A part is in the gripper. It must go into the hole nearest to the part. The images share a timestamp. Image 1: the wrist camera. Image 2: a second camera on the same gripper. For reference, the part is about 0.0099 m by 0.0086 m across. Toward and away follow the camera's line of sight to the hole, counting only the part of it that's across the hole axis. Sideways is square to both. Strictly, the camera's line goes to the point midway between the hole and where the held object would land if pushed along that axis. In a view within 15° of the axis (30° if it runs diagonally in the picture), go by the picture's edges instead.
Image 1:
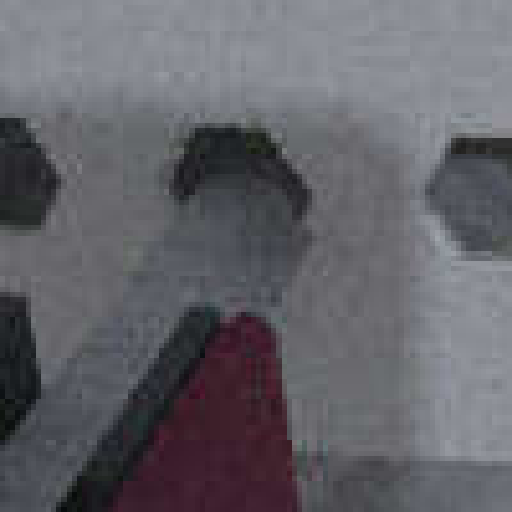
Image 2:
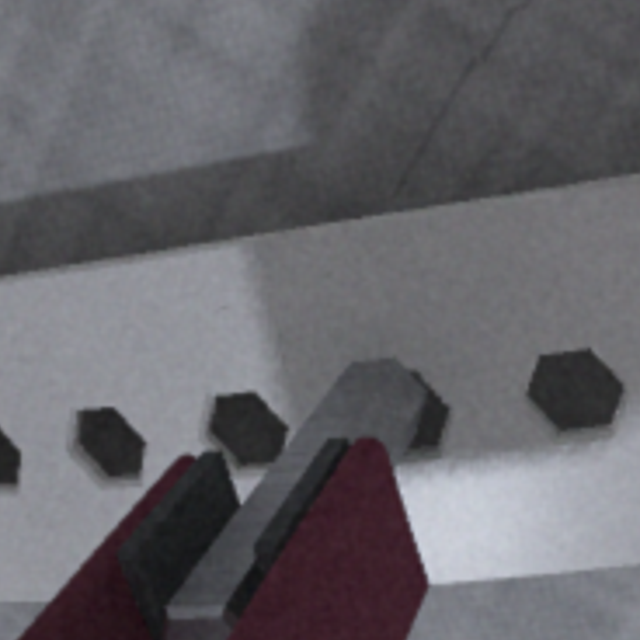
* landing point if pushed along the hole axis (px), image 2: (385, 395)
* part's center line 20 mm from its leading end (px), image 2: (323, 488)
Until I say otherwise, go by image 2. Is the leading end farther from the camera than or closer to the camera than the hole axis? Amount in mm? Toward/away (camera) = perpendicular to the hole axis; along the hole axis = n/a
1.3 mm closer
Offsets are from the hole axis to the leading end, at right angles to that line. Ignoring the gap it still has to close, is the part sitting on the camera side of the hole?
Yes
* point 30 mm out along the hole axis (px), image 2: (306, 573)
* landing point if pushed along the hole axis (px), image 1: (249, 230)
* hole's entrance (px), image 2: (400, 417)
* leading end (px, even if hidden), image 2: (384, 395)
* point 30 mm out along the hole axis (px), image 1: (80, 409)
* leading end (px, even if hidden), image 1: (249, 231)
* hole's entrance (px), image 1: (233, 193)
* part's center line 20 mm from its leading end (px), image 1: (158, 368)
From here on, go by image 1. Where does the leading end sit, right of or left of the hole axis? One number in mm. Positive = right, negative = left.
2.4
